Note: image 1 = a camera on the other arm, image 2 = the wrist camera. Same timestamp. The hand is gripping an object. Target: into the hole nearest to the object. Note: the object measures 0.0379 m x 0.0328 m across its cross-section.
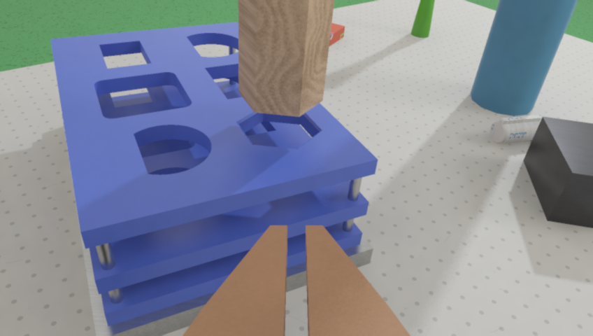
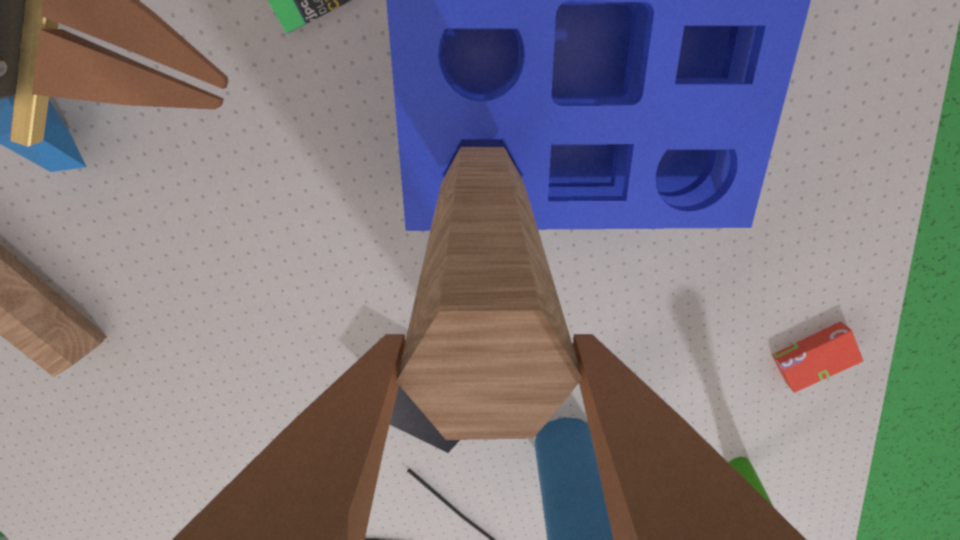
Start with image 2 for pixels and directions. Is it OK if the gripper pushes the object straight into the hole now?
Yes. It's lined up and straight, so push it straight in.
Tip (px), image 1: (280, 96)
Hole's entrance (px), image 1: (279, 126)
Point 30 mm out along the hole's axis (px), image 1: (282, 66)
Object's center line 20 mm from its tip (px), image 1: (283, 54)
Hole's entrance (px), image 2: (482, 174)
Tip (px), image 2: (482, 183)
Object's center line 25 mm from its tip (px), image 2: (483, 200)
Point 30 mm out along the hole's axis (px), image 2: (483, 192)
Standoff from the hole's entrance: 15.5 mm
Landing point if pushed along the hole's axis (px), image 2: (482, 174)
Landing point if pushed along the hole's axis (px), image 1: (279, 126)
